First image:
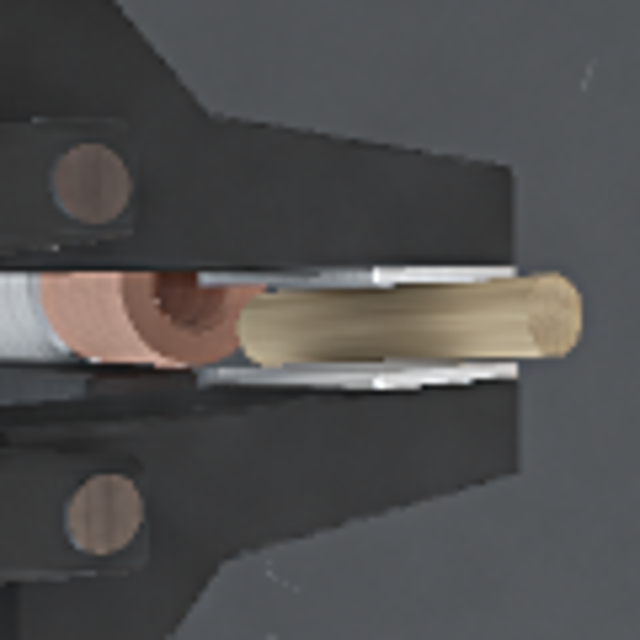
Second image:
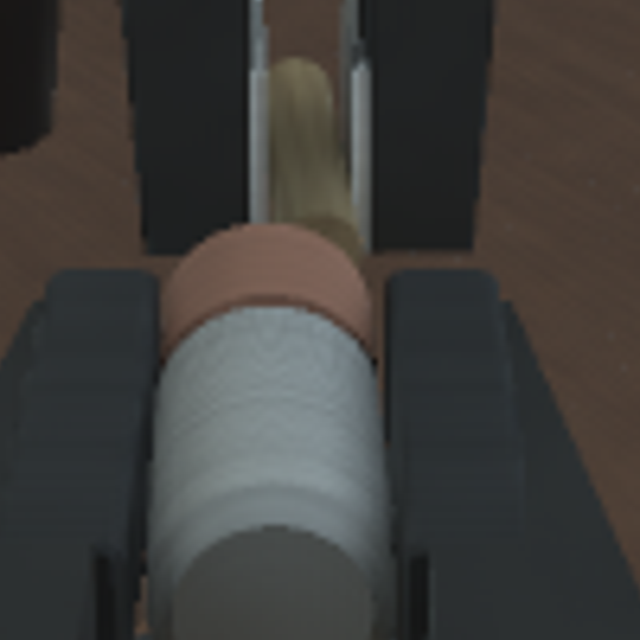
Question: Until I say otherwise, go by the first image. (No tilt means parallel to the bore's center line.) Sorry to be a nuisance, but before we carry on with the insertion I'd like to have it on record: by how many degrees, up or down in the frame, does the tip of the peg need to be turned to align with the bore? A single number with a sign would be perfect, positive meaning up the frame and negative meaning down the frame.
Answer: +2.2°

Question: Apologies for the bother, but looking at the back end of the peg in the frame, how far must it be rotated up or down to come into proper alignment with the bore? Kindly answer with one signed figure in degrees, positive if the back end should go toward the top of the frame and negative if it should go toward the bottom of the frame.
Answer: -2.2°

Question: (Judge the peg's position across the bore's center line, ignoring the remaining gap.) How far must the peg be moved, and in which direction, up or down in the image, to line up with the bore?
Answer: 4.0 mm up

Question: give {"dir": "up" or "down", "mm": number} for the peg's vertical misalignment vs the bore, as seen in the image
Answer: {"dir": "down", "mm": 4.0}
